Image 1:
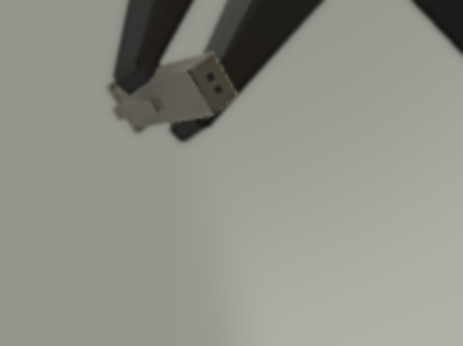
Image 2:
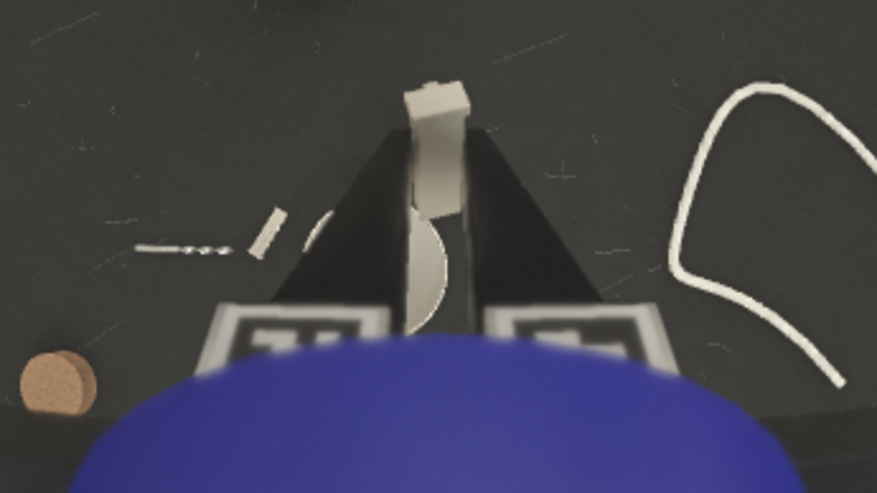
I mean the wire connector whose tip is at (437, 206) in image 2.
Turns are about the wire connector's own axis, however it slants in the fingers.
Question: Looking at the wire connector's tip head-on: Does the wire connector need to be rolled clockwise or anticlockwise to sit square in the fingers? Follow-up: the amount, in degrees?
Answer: Anticlockwise, 16°

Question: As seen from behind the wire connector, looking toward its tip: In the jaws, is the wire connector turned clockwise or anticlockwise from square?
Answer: Anticlockwise

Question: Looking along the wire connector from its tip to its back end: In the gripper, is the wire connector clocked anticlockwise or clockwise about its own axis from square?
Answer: Clockwise
